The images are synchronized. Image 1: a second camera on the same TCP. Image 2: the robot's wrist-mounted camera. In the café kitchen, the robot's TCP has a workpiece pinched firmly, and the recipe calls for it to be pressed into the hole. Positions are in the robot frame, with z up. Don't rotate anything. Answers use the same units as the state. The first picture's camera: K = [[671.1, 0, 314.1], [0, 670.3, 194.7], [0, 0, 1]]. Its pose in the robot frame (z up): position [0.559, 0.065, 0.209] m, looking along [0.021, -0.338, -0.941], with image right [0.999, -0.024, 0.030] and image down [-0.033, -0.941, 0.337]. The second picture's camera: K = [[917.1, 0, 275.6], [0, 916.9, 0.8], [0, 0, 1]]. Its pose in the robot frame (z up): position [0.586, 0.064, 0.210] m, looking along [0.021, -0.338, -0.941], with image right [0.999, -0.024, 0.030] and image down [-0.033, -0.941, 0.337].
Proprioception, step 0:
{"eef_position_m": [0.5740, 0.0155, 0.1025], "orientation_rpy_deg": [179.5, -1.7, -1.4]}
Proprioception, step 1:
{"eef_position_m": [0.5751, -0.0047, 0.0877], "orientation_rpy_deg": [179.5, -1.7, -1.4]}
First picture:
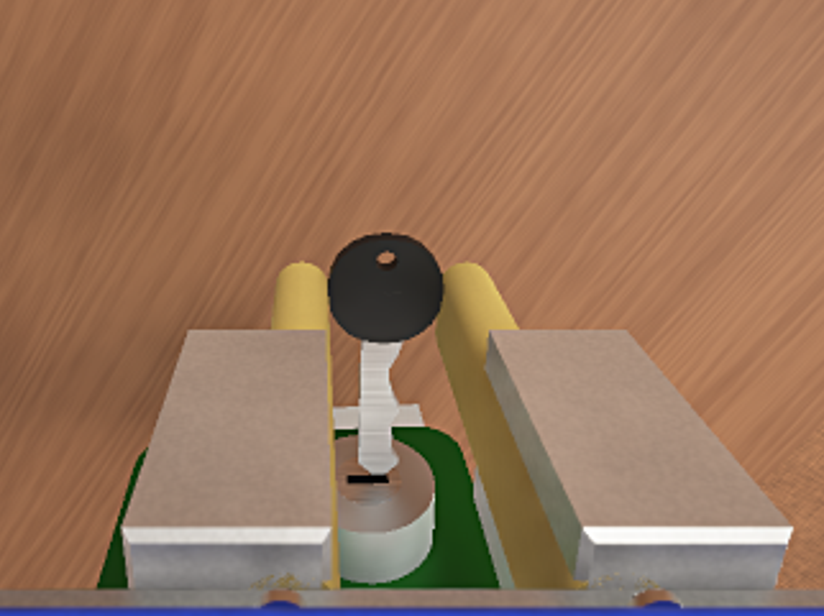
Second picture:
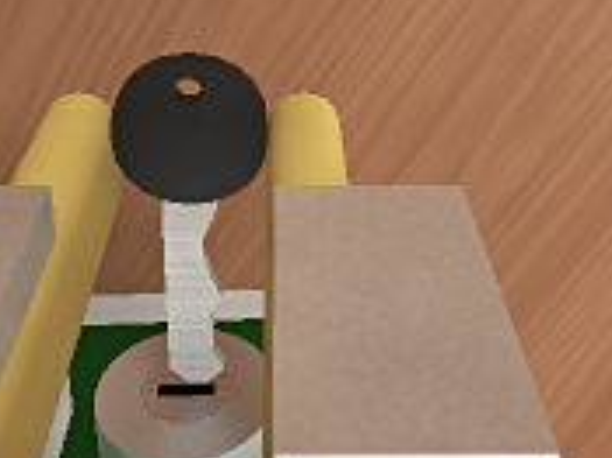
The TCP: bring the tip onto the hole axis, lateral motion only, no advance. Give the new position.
[0.5729, -0.0047, 0.0870]
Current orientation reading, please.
[179.5, -1.7, -1.4]
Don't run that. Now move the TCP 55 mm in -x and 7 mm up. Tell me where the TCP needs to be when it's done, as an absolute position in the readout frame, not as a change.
[0.5201, -0.0047, 0.0947]
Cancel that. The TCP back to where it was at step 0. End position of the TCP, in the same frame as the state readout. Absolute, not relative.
[0.5740, 0.0155, 0.1025]
